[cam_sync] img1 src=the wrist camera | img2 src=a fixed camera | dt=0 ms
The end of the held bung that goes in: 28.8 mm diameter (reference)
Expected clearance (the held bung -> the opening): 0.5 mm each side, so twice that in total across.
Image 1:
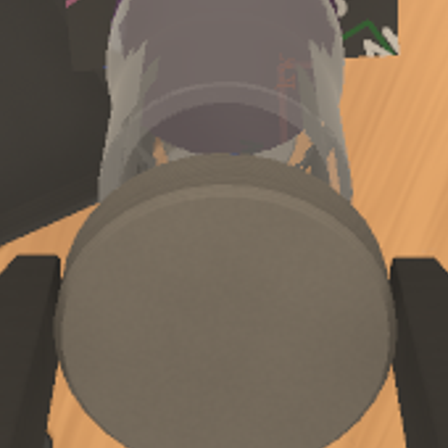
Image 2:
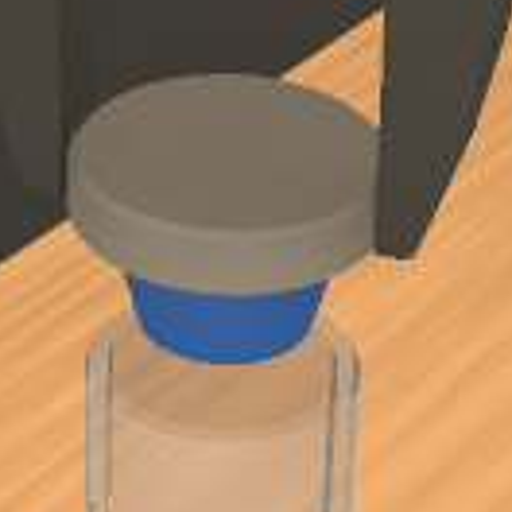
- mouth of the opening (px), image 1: (225, 198)
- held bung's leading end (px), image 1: (225, 226)
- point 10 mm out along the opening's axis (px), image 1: (225, 238)
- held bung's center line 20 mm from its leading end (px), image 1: (225, 316)
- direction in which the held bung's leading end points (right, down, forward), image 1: [0.01, -0.32, 0.95]
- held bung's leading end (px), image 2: (224, 315)
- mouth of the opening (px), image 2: (223, 362)
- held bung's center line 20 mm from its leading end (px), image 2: (229, 181)
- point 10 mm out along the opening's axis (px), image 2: (225, 297)
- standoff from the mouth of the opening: 7 mm
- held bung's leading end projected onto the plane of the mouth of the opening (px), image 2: (223, 362)
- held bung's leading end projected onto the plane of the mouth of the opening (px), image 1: (225, 198)
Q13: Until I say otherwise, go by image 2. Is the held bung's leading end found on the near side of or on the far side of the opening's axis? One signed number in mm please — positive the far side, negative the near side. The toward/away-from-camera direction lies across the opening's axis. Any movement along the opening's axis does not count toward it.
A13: 0
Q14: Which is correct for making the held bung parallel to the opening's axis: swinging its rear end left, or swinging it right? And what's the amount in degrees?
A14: 0 degrees
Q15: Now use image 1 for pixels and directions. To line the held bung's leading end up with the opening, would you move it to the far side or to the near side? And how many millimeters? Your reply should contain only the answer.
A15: 0 mm
